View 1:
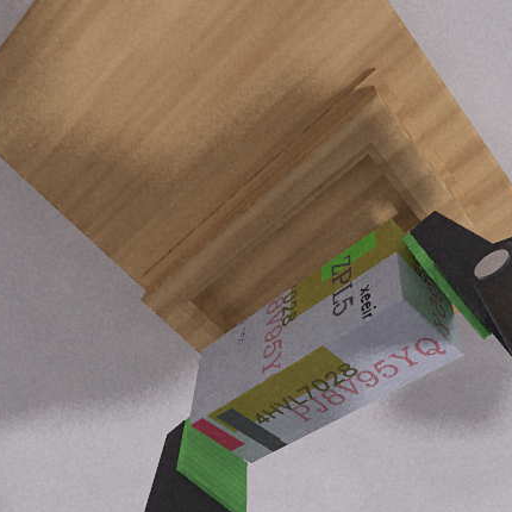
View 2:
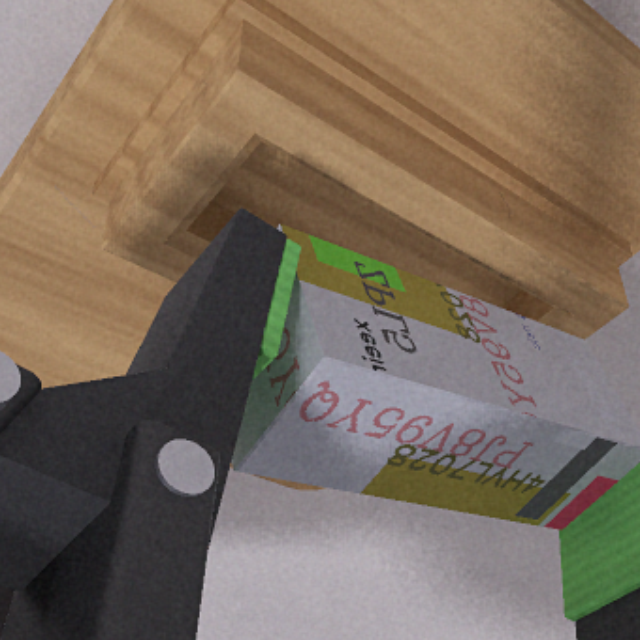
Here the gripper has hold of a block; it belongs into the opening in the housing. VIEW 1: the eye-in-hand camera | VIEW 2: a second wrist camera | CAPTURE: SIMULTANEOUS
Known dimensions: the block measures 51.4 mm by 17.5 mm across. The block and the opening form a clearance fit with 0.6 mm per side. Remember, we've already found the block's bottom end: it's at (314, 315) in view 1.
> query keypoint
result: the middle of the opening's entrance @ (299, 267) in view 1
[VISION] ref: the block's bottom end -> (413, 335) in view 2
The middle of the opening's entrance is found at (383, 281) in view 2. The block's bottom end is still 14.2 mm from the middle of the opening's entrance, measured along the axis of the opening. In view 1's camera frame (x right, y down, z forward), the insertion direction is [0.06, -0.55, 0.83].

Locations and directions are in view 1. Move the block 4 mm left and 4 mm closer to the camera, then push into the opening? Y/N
No. Swing the block's tail end 14° closer to the camera, pivoting on its leading end. Then make that move, and slide it straight in.
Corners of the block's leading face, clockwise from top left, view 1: (201, 349), (391, 217), (445, 275), (257, 387)
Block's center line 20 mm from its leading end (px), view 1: (314, 389)
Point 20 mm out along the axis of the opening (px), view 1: (295, 310)
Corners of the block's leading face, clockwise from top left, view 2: (279, 222), (584, 338), (509, 417), (203, 331)
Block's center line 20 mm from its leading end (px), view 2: (463, 452)
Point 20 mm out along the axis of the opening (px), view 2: (389, 392)
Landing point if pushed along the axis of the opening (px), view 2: (407, 259)
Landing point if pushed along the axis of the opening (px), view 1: (315, 284)
